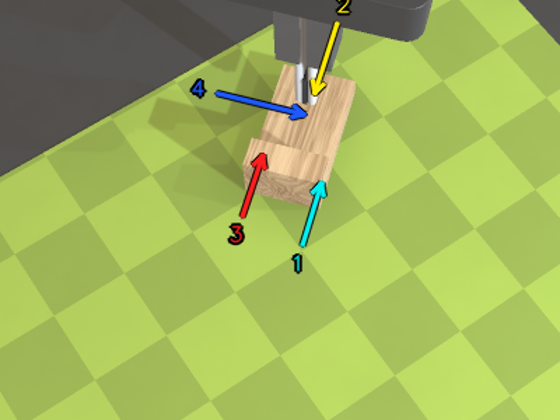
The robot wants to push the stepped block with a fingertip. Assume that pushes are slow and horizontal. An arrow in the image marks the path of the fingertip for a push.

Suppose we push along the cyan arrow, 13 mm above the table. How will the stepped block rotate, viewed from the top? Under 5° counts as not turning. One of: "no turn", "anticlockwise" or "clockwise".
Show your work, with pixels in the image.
The push goes from (302, 244) to (321, 183).
In the image, it goes mostly up.
The center of mass is at (297, 143).
The push's line passes right of the center of mass.
Pushing up, right of the center of mass, turns it counterclockwise.
Answer: anticlockwise
